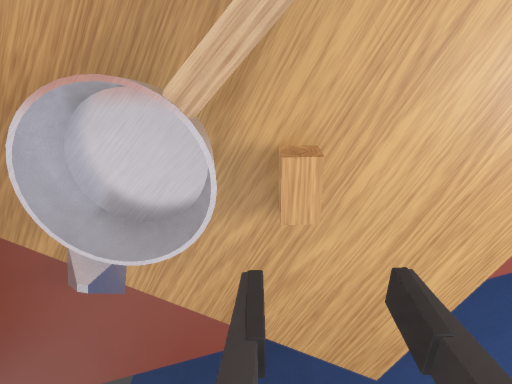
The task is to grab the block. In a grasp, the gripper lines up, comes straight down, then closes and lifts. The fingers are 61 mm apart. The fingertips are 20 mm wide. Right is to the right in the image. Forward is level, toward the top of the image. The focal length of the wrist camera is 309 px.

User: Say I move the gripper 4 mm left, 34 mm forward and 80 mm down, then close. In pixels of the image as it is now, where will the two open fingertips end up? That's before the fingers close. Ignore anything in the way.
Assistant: (255, 166) and (345, 164)

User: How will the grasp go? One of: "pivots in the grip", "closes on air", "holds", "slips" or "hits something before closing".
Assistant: holds

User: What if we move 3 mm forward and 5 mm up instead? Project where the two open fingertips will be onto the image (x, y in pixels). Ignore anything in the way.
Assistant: (263, 291) and (393, 288)

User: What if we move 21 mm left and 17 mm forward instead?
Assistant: (218, 260) and (349, 257)

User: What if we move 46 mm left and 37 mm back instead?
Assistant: (178, 340) and (290, 338)

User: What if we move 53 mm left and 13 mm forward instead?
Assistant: (150, 266) and (279, 264)

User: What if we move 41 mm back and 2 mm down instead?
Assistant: (262, 342) and (373, 340)

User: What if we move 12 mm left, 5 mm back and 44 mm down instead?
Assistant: (242, 243) and (339, 241)

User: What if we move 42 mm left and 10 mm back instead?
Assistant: (179, 302) and (300, 299)

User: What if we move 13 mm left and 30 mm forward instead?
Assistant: (234, 236) and (370, 233)
